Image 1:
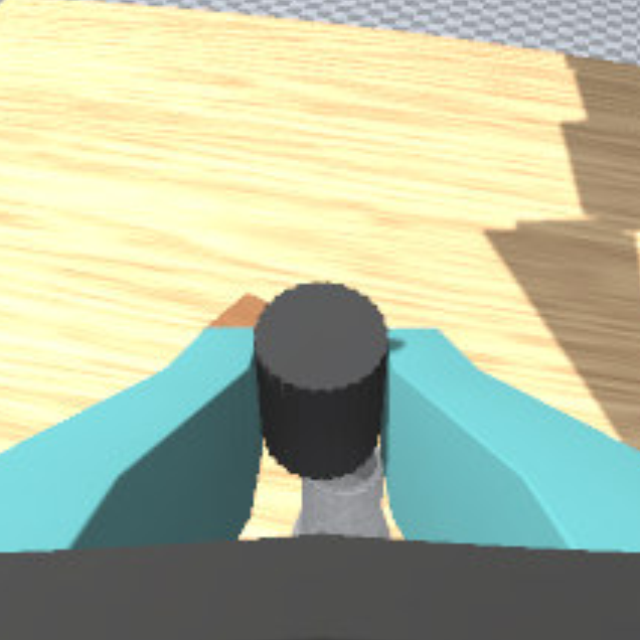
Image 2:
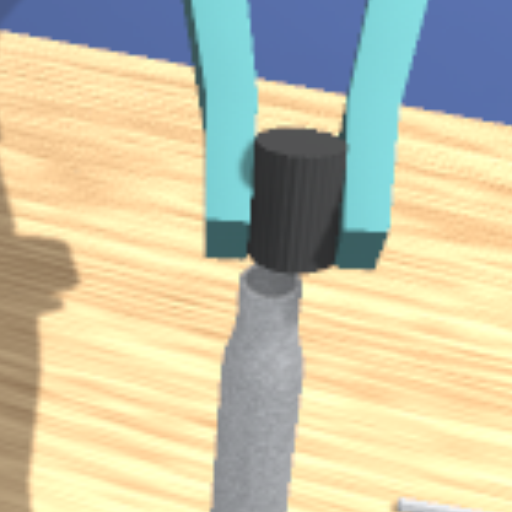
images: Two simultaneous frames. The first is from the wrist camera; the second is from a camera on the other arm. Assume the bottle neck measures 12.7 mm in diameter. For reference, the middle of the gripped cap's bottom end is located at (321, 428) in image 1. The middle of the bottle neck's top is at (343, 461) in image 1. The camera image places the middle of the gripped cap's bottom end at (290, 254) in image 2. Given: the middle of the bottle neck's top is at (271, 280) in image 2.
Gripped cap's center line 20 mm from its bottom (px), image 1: (321, 350)
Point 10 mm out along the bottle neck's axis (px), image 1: (344, 416)
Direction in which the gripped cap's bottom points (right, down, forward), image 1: [0.00, 0.61, 0.79]
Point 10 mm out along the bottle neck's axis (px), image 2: (275, 239)
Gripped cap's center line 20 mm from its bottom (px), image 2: (299, 159)
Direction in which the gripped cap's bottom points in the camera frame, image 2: [-0.06, 0.94, 0.35]
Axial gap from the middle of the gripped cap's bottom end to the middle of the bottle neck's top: 6.9 mm
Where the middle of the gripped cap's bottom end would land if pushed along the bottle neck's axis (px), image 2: (287, 282)
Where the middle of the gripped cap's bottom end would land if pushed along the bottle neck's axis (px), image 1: (321, 459)
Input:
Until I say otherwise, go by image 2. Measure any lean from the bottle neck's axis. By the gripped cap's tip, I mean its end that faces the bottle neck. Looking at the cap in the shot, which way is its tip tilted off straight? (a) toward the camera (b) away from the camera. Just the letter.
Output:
a
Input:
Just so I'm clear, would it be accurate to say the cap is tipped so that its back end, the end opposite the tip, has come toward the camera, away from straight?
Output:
No
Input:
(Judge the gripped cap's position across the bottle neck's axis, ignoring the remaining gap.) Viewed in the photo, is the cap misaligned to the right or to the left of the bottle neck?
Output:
Right
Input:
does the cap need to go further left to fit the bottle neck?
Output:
yes
